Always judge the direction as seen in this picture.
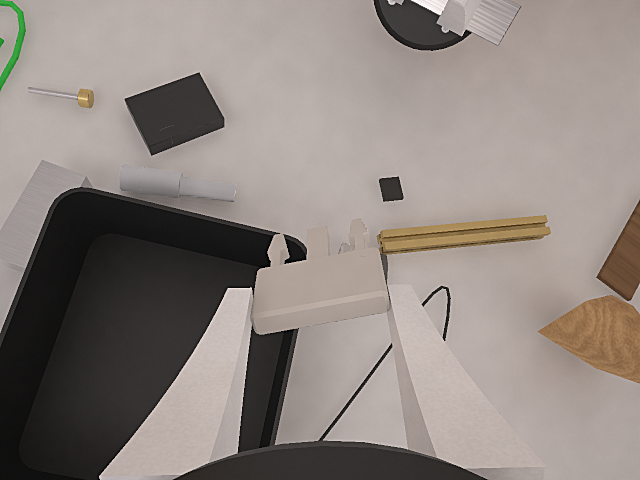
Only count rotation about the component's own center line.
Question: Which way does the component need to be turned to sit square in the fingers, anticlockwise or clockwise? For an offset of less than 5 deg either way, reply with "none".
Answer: Clockwise
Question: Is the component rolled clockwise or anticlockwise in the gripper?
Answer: Anticlockwise
